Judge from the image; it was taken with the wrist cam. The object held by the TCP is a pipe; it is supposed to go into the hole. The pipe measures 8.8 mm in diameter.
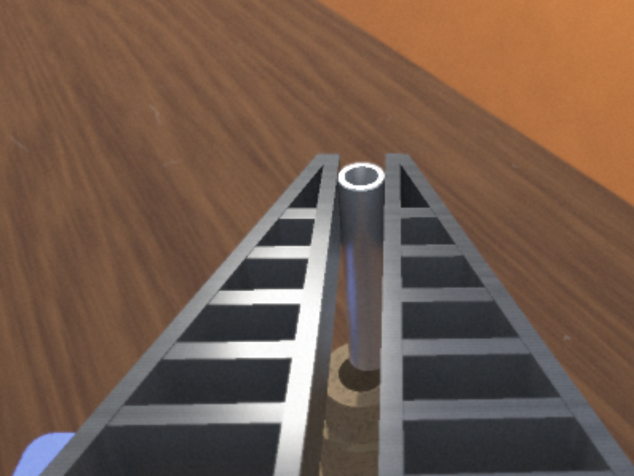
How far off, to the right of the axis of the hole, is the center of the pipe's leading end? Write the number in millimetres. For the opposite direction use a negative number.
1.7
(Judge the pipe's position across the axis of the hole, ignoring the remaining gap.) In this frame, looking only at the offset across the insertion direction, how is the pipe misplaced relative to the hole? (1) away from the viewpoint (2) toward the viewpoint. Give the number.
2
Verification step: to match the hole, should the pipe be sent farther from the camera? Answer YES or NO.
YES
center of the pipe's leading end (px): (368, 354)
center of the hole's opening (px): (362, 372)
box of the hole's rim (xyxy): [338, 353, 385, 391]
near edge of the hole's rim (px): (362, 391)
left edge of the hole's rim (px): (338, 374)
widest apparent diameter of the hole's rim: 47 px
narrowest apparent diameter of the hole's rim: 38 px
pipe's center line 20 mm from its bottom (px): (366, 288)
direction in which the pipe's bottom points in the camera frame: [-0.01, 0.84, 0.55]
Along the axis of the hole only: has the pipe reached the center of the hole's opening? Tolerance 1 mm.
no
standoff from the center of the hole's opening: 7.9 mm
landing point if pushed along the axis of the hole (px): (369, 378)
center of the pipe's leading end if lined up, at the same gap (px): (360, 348)
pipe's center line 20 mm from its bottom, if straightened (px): (365, 288)
